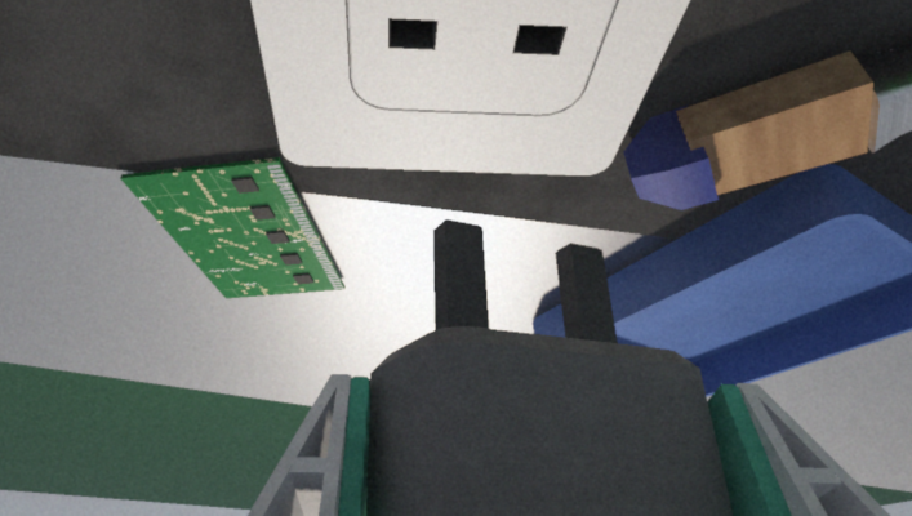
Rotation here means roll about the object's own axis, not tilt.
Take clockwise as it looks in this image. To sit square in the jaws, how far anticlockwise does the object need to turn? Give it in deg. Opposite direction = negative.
+23
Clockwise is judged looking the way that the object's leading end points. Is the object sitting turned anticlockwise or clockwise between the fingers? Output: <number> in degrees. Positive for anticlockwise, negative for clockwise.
-23
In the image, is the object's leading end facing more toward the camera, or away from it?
Away
